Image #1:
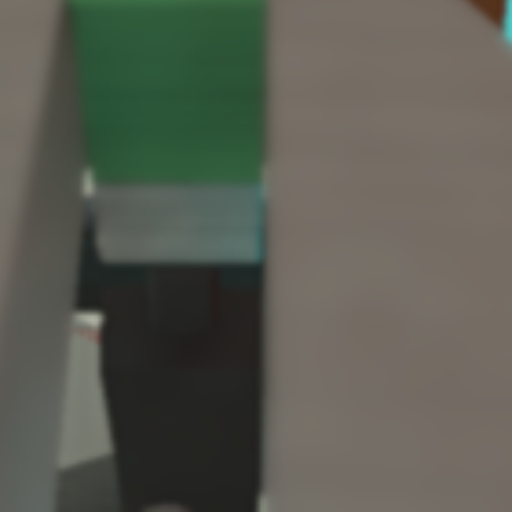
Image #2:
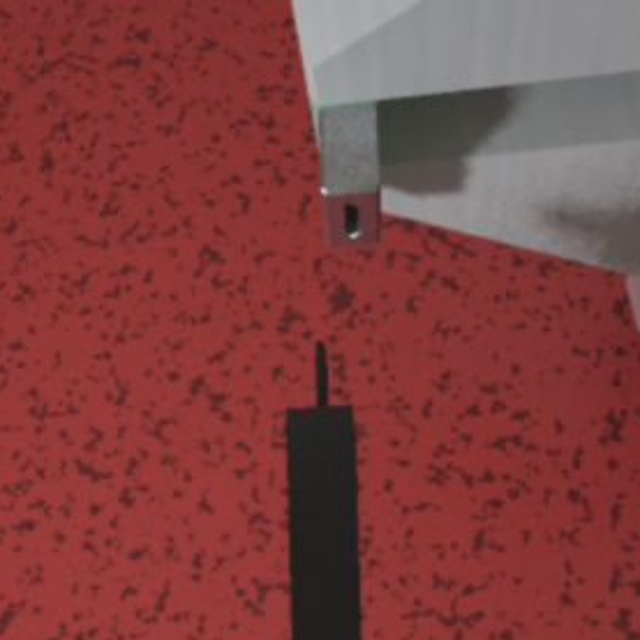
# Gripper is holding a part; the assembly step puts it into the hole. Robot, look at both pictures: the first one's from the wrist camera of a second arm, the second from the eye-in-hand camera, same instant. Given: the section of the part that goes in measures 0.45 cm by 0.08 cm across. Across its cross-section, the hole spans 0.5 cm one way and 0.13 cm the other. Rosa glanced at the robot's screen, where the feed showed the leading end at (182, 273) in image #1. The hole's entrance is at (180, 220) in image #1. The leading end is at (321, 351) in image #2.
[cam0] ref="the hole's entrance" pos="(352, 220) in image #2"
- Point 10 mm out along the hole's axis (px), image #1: (183, 303)
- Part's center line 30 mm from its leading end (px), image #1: (190, 461)
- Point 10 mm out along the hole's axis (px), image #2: (356, 322)
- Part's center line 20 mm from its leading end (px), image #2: (327, 577)
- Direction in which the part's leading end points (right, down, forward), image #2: [-0.01, -0.97, 0.25]
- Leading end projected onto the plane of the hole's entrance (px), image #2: (318, 223)
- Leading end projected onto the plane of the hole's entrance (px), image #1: (178, 169)
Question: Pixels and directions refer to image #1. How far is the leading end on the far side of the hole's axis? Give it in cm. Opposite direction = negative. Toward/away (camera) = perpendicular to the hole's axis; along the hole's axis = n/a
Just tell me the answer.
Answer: 0.3
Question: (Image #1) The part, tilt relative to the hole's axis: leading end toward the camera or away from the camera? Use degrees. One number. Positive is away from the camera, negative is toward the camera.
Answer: 0
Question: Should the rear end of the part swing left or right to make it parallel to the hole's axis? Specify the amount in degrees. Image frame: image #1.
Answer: 0°
